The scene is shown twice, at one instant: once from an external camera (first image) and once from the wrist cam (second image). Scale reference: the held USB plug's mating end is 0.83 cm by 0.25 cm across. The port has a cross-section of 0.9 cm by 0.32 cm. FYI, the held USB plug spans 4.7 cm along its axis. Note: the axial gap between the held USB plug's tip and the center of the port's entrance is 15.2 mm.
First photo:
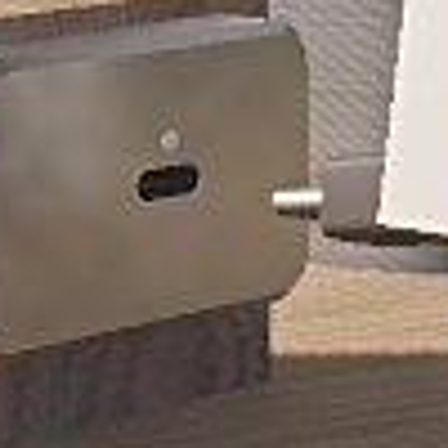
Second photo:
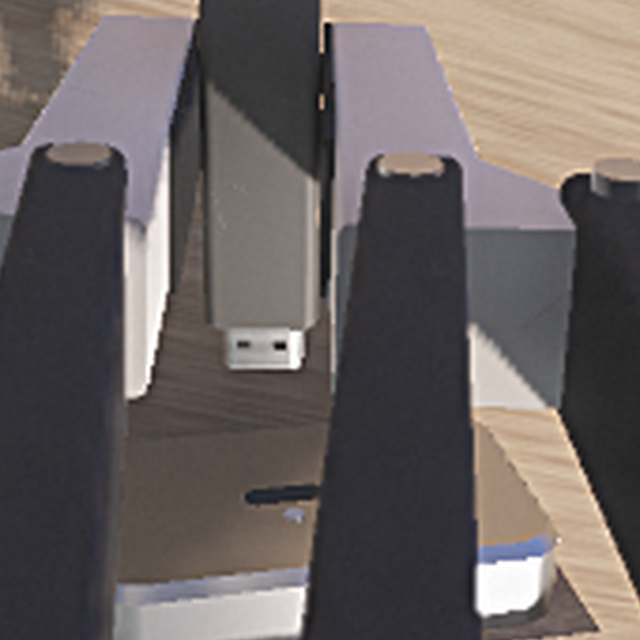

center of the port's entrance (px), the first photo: (168, 182)
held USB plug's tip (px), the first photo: (298, 206)
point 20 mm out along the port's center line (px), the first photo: (317, 203)
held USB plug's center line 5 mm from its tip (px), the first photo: (337, 203)
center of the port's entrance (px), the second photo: (284, 494)
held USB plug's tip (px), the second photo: (262, 363)
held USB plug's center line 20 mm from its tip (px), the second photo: (261, 199)
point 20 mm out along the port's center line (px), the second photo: (289, 325)
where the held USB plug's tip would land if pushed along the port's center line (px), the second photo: (259, 491)
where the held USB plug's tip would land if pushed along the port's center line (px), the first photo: (185, 190)

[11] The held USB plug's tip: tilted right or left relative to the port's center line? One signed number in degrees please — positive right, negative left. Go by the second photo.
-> +1

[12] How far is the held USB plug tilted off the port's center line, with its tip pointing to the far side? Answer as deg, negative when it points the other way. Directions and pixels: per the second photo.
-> +10

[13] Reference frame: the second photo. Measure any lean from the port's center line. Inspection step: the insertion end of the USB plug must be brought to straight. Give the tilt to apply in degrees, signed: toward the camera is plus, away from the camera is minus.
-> 10°

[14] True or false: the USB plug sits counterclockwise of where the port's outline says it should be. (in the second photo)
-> False.

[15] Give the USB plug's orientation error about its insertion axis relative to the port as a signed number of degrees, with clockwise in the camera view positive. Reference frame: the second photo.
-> 14°

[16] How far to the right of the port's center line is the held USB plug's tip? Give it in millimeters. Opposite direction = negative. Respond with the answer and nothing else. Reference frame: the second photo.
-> -3

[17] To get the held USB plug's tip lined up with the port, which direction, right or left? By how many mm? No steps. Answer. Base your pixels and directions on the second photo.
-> 3 mm right

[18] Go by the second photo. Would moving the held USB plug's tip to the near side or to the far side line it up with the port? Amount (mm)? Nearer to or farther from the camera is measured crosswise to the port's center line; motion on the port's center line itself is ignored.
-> 1 mm to the near side
